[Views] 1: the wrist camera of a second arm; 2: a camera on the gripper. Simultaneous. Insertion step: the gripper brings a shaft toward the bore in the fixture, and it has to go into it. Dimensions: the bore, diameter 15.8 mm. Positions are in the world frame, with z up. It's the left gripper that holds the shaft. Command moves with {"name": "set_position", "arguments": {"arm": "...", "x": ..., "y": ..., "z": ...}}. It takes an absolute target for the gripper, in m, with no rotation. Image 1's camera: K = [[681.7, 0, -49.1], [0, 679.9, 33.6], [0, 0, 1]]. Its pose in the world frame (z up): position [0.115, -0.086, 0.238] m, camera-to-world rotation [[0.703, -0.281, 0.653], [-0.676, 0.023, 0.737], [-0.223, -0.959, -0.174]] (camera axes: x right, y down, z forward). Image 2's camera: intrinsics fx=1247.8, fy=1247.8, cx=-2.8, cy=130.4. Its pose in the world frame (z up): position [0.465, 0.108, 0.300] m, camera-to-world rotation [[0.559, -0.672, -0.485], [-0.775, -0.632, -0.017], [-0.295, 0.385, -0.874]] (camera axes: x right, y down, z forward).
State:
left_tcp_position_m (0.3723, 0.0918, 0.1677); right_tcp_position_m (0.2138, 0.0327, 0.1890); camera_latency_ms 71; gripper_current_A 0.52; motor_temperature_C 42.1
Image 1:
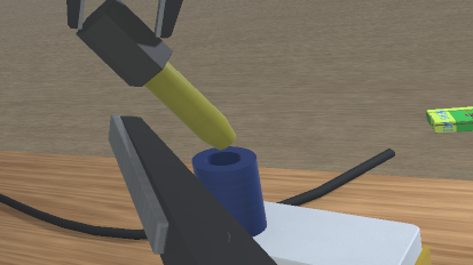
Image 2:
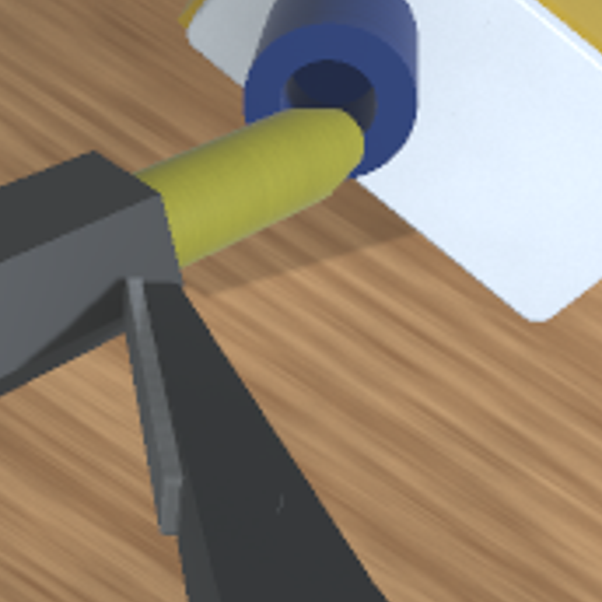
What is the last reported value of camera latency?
71 ms
